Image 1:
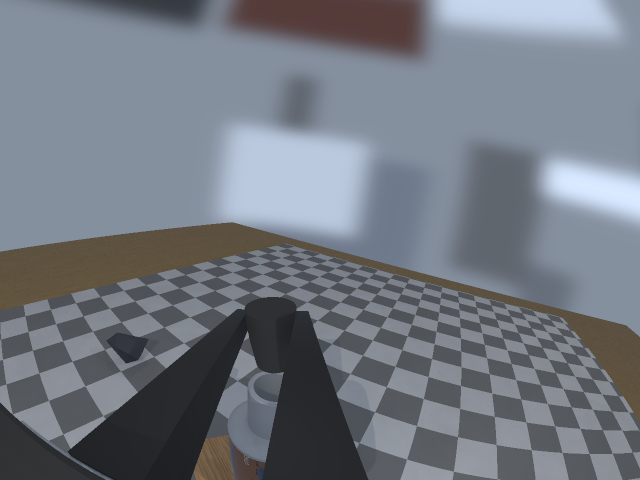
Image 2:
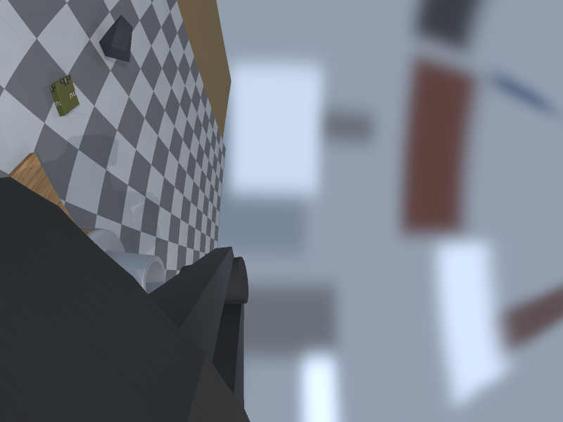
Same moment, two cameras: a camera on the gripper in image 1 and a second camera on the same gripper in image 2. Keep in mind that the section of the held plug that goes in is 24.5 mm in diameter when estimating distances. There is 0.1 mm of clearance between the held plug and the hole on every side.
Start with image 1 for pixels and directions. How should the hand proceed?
Swing the held plug's back end 9 degrees to the right, pivoting on its leading end. Move the held plug 0.1 cm to the right. Then push it straight in.
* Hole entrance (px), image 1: (274, 387)
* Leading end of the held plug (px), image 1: (275, 361)
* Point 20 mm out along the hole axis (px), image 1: (276, 362)
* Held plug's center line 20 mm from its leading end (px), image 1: (272, 331)
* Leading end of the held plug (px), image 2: (186, 283)
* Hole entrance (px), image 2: (155, 281)
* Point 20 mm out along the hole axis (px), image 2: (186, 285)
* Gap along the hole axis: 2.0 cm
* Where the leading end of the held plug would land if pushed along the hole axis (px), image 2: (155, 280)
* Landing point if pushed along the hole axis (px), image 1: (272, 386)
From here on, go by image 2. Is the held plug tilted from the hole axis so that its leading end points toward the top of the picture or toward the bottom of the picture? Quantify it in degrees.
8 degrees down
